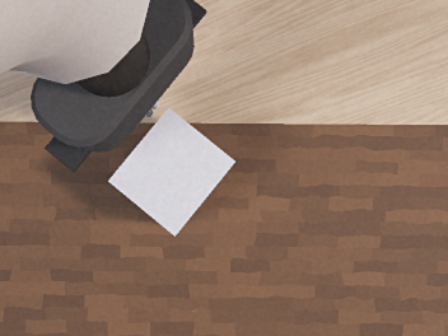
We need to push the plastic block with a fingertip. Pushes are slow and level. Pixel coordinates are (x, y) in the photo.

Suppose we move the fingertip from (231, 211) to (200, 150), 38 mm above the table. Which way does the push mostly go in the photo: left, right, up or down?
up

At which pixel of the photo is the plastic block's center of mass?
(175, 172)

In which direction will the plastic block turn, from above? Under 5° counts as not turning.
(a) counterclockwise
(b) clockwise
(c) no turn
a
